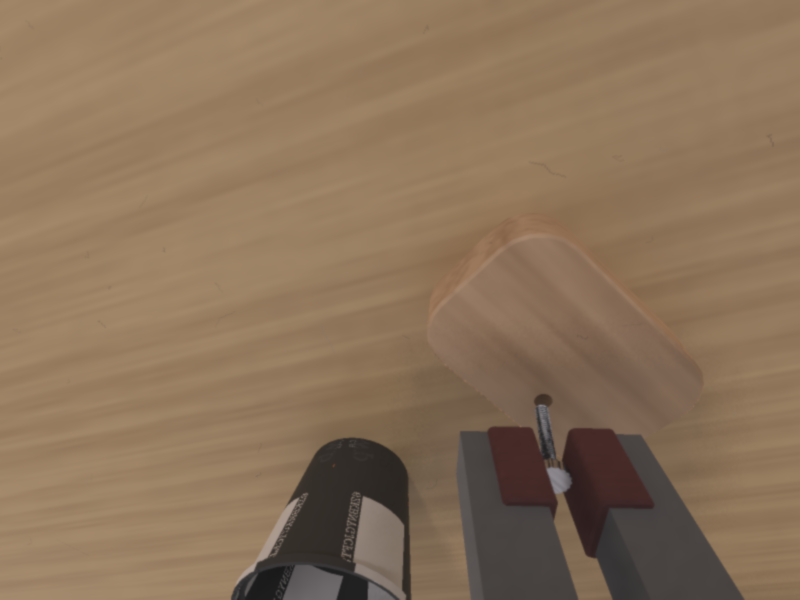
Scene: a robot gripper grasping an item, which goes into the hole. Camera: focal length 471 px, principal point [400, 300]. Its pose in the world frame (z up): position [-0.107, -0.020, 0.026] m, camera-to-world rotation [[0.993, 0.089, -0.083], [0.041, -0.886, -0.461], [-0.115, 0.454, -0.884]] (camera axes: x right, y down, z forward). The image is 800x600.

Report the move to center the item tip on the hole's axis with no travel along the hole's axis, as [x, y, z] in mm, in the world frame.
[0.0, 2.2, 0.0]
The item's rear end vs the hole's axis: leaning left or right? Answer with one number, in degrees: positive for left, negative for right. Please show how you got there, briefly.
Tip at [541, 409]
20 mm back along its center line: [551, 476]
If it were straight, that would be at [557, 477]
The difference has a component of 5.1 px left
At about 5.3 px/mm, that's 5.1 / 5.3 = 1.0 mm
Its rear end leans asin(1.0 / 20) = 3° that way, so its tip points right
So: 3
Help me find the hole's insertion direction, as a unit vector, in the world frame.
[0.00, 0.00, -1.00]
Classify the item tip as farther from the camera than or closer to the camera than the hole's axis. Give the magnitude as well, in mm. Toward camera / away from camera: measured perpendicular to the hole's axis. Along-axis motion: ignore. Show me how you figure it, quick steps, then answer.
Tip at [541, 409], hole at [543, 401]
Gap along the axis ≈ 0.2 mm
Pushed straight in, it lands at [541, 408]
Its miss has a component of 7.1 px farther from the camera
Scale that way ≈ 3.43 px/mm
Offset = 7.1 / 3.43 = 2.1 mm
So: farther, 2.1 mm
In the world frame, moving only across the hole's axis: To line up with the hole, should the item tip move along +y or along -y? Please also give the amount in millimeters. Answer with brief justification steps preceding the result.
Move right ≈ 0.8 mm, along [0.94, 0.34, 0.00]
Move farther from the camera ≈ -2.1 mm, along [0.34, -0.94, 0.00]
y: 0.8 × 0.34 + -2.1 × -0.94 = 2.2 mm
So: +y, 2.2 mm
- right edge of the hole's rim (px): [552, 399]
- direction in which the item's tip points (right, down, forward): [0.16, -0.45, 0.88]
